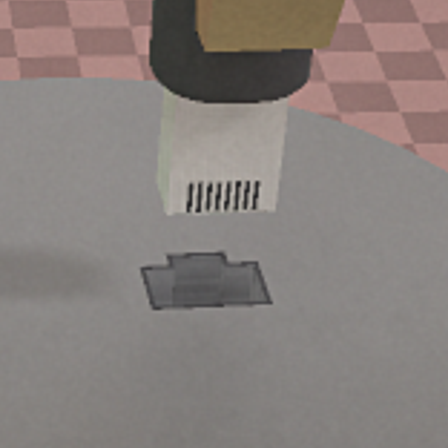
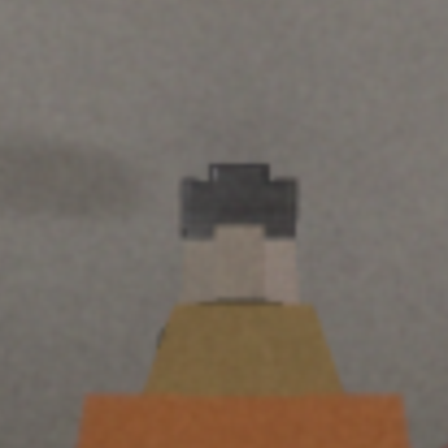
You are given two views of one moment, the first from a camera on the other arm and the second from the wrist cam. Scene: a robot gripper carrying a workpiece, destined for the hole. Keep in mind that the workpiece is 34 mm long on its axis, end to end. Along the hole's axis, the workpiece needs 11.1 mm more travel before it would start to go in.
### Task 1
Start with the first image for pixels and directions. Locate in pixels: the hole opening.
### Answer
(205, 285)
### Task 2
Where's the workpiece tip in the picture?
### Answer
(215, 198)
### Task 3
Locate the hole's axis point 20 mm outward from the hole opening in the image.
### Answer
(221, 123)
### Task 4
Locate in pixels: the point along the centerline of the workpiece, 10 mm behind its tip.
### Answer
(223, 114)
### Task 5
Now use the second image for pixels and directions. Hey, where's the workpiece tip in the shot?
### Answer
(239, 265)
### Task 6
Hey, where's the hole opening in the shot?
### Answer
(238, 210)
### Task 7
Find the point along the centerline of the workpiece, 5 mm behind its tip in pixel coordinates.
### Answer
(239, 293)
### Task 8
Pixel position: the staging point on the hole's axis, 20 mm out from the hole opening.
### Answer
(238, 315)
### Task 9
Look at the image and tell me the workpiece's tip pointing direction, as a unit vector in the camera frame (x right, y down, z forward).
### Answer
[-0.01, -0.36, 0.93]
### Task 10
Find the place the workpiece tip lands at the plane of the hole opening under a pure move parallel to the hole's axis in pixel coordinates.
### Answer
(239, 210)
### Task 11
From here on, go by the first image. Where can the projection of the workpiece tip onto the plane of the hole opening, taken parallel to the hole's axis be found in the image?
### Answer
(206, 285)
